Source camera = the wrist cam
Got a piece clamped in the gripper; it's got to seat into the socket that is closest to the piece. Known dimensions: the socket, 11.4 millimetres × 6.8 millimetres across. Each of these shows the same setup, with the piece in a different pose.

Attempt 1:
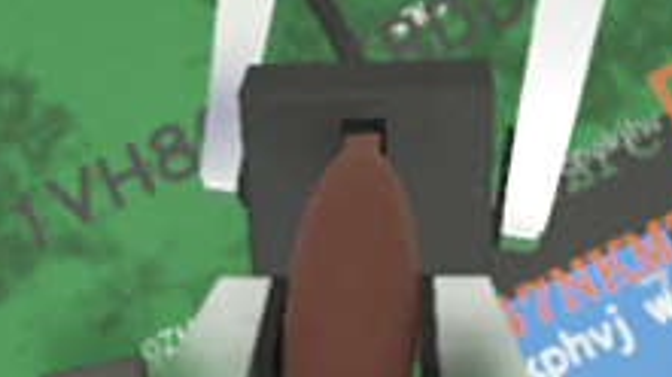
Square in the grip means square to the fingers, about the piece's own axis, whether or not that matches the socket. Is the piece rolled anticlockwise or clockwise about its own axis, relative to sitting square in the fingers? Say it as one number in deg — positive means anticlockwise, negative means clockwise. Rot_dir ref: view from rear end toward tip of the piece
0
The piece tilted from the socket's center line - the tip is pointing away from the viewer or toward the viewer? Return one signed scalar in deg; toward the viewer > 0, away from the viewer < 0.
0
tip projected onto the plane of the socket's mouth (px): (364, 151)

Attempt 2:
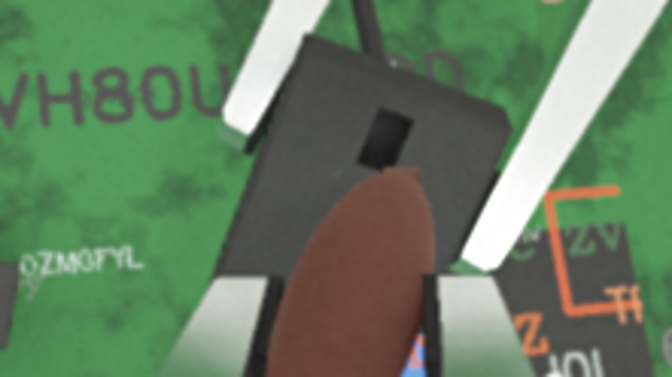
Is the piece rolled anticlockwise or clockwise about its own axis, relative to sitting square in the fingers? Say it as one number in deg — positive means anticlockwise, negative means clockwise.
0
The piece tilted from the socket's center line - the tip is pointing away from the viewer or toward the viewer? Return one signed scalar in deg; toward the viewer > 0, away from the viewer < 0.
-4
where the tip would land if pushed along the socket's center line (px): (399, 144)

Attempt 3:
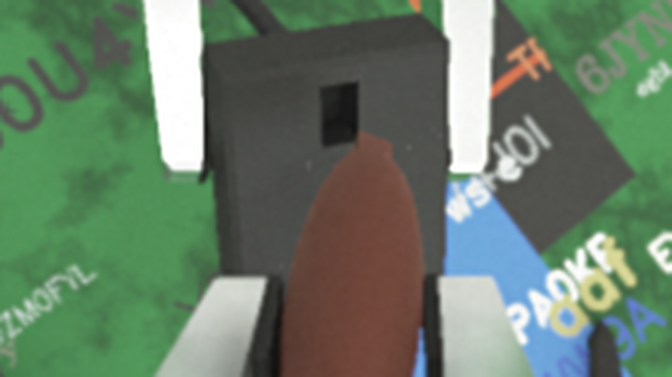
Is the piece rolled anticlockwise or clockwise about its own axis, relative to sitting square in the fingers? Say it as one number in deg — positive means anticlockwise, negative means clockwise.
-24
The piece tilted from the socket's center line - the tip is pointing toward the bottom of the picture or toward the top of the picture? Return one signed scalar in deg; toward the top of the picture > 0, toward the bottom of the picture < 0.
-4
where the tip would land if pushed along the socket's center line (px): (328, 116)

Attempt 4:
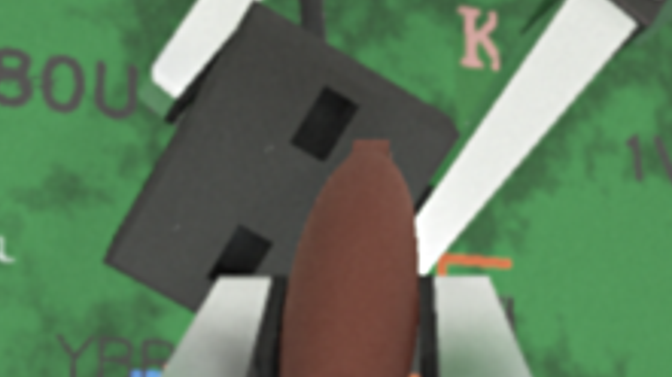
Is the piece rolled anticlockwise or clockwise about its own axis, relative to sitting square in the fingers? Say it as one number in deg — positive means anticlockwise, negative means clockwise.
0
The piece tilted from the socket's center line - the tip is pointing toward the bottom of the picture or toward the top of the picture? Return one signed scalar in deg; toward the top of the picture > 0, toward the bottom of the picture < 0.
7
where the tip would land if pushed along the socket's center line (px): (368, 150)

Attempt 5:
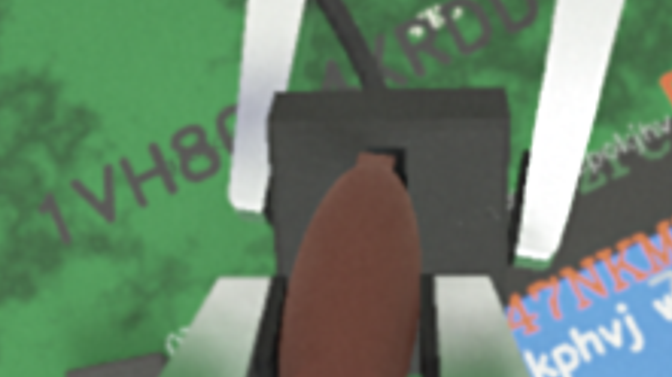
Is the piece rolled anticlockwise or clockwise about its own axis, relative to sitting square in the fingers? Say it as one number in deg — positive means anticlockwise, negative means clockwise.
-7
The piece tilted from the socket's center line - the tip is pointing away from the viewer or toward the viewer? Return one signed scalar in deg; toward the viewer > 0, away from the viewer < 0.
-6
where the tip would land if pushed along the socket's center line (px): (375, 152)

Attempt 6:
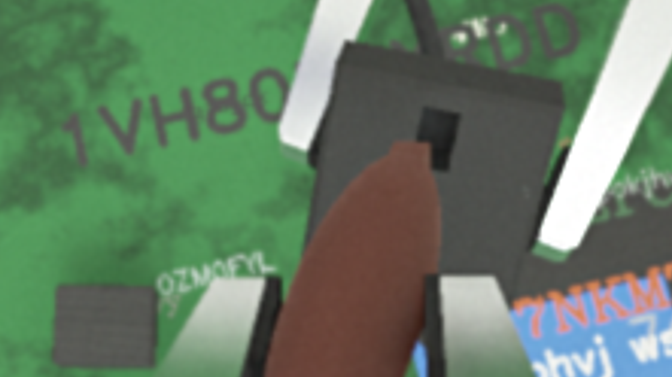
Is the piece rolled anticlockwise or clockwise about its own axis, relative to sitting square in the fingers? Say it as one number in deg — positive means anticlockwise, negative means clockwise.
0
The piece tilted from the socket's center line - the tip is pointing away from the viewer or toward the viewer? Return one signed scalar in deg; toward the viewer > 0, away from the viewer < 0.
0
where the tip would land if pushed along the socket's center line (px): (423, 115)

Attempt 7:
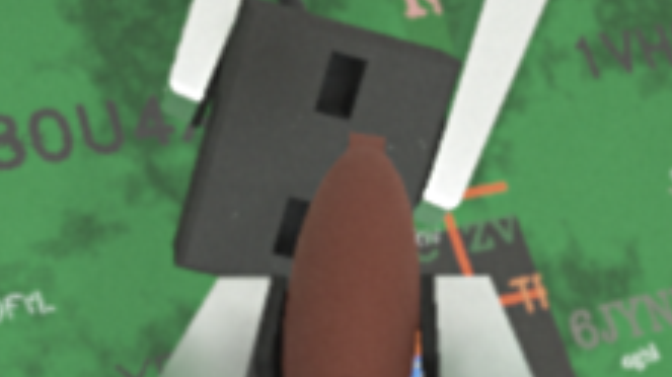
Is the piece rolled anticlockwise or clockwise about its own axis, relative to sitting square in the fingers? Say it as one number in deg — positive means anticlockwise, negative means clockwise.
-9
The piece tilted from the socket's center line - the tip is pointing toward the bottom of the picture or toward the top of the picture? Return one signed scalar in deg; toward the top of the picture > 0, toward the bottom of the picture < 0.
9
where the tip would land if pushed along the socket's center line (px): (333, 124)

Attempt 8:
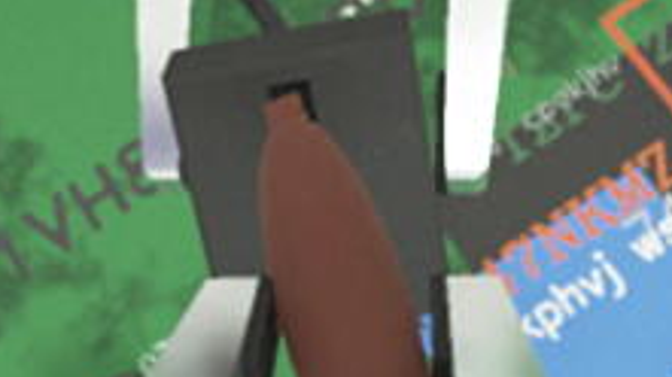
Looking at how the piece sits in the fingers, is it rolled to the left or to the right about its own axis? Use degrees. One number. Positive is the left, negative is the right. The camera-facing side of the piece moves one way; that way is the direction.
16
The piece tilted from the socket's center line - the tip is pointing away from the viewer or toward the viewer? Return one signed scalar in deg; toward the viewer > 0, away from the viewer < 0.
9
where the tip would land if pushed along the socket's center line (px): (292, 104)
